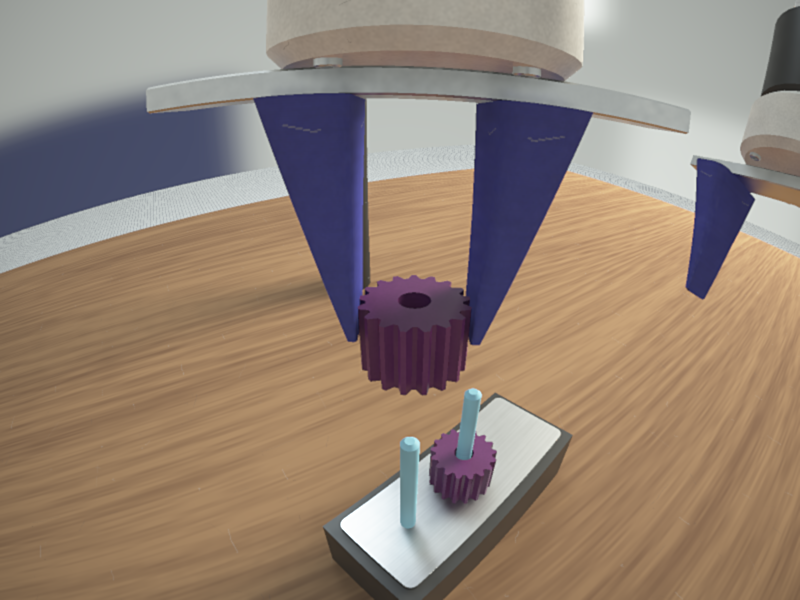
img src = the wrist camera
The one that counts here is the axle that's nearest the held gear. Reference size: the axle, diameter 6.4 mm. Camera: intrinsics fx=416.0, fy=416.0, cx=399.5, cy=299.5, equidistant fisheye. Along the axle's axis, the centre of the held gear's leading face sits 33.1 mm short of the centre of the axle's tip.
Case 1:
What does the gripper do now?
It's lined up and straight, so push it straight on.
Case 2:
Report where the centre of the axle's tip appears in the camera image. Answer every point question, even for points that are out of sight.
(409, 441)
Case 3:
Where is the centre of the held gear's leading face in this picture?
(413, 360)
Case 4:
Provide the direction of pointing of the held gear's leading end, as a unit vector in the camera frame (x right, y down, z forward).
[0.00, 0.87, 0.49]
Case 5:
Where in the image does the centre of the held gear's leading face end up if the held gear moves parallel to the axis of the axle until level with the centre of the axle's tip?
(411, 441)
